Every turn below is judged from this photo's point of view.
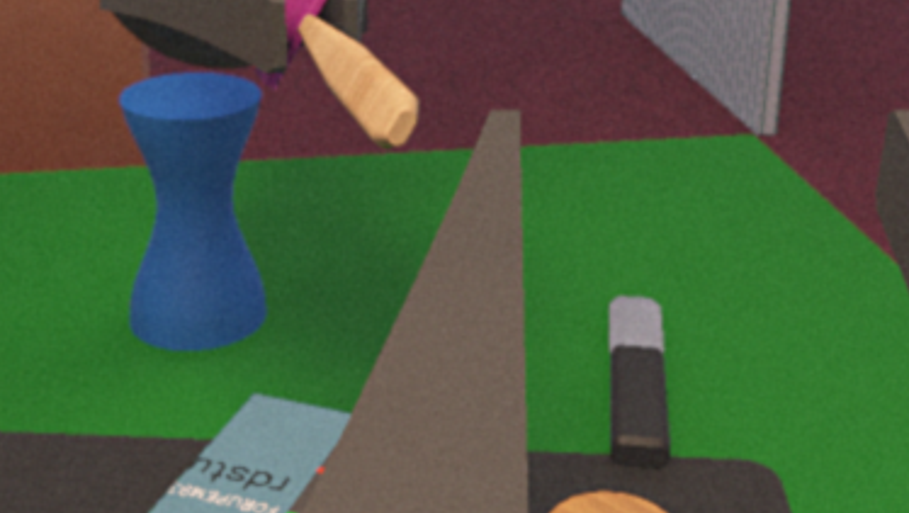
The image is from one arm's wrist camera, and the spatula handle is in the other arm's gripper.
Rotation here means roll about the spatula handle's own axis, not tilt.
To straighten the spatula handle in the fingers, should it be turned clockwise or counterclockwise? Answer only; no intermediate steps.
counterclockwise
